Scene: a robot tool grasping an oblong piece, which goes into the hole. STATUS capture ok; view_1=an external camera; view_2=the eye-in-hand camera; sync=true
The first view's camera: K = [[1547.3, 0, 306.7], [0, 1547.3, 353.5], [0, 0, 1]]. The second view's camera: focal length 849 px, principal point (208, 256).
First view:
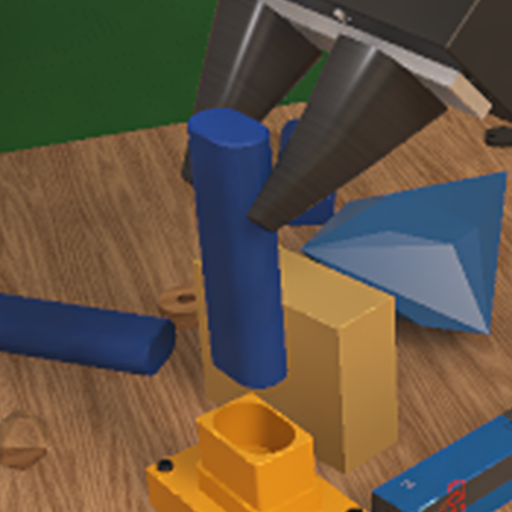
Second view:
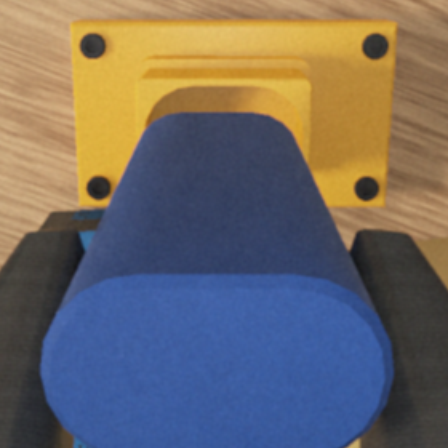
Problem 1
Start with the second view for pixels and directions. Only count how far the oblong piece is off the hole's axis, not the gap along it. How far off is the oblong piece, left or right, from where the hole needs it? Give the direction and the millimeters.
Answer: 1.3 mm left

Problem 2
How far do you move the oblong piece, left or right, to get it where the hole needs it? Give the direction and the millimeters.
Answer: 1.3 mm right

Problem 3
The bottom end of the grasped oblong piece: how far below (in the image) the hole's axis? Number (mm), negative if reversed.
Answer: -0.4
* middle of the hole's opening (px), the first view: (253, 427)
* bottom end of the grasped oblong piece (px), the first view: (249, 367)
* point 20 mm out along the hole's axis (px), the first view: (249, 380)
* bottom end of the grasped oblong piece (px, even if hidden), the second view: (217, 160)
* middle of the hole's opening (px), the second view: (223, 137)
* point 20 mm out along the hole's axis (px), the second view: (224, 156)
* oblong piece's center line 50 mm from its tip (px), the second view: (217, 239)
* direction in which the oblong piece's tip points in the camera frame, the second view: [0.01, -0.32, 0.95]
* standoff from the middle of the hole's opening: 26.2 mm
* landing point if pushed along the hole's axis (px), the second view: (217, 135)
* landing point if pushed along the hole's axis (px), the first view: (254, 429)
